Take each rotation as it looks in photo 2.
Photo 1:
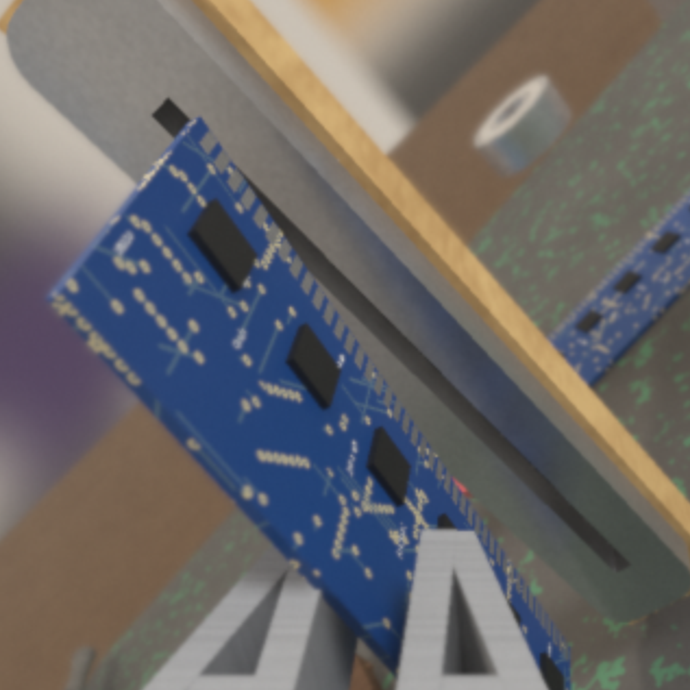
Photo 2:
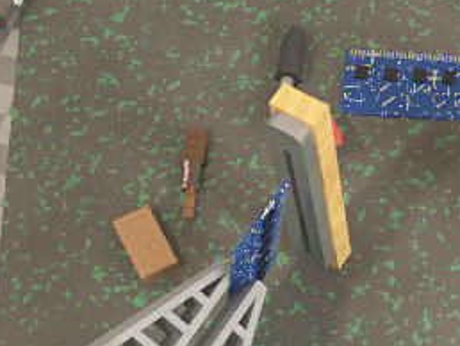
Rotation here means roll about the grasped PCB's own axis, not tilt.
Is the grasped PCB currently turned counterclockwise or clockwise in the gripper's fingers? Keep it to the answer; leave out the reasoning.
Counterclockwise
